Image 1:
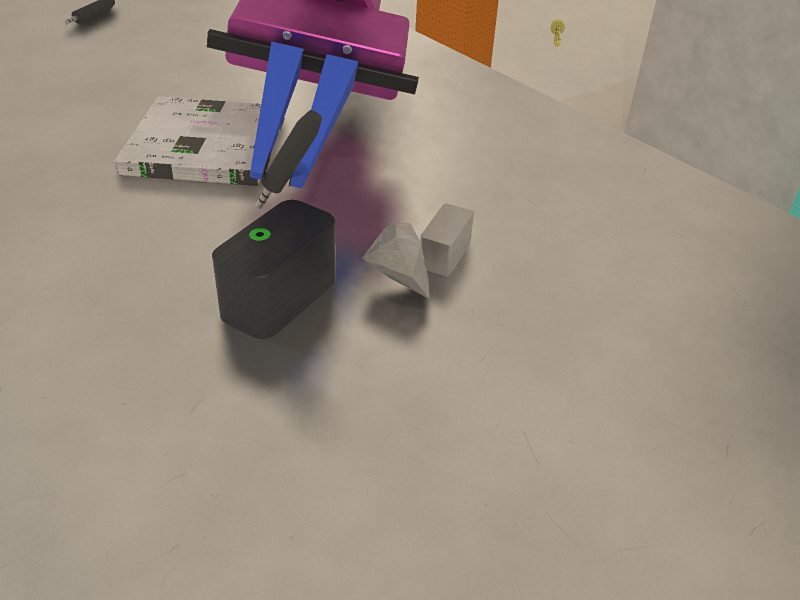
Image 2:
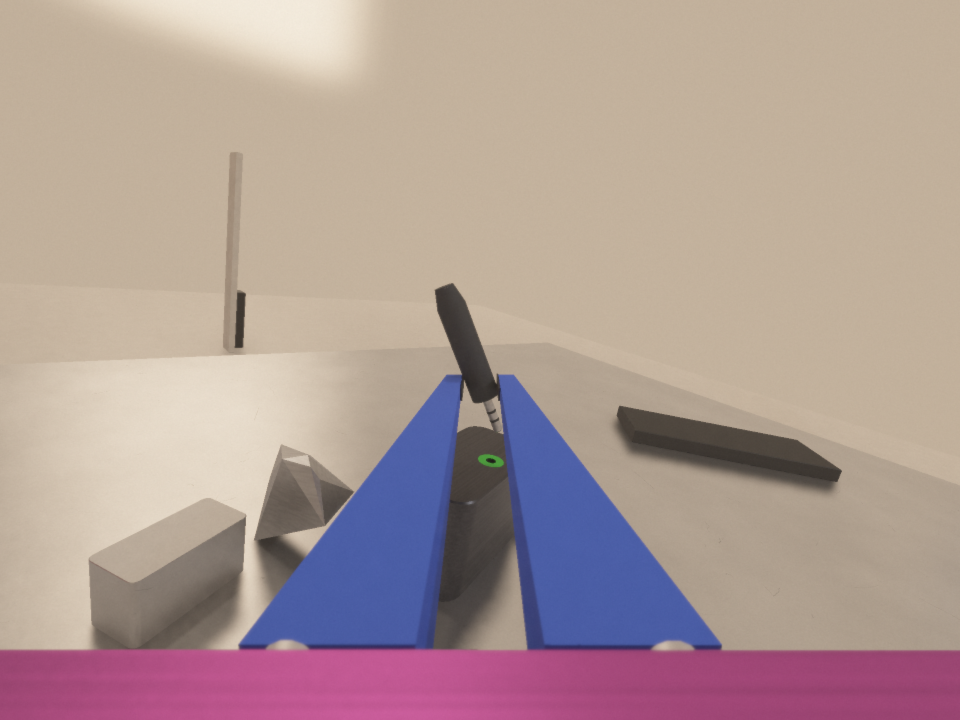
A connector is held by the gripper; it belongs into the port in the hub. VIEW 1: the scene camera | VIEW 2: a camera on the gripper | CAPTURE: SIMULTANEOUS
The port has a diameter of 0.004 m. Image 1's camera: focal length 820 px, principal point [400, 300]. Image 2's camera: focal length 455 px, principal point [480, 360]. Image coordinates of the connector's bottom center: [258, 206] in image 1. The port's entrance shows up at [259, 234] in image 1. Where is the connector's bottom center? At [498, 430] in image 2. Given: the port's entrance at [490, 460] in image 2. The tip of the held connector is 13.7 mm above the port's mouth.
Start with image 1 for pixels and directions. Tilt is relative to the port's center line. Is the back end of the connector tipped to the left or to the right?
right
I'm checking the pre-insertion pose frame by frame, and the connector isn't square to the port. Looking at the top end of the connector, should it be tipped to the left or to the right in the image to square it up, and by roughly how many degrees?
To the left, about 29.2°
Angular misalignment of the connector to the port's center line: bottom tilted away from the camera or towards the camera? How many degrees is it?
Away, 6.9°
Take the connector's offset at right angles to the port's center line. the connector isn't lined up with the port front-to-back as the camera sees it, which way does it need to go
forward, toward the camera
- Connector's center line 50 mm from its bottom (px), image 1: [308, 125]
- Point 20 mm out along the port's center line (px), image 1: [256, 198]
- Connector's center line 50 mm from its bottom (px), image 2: [449, 302]
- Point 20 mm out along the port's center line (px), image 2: [500, 412]
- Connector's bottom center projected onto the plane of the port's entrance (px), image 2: [491, 464]
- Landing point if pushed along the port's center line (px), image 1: [260, 231]
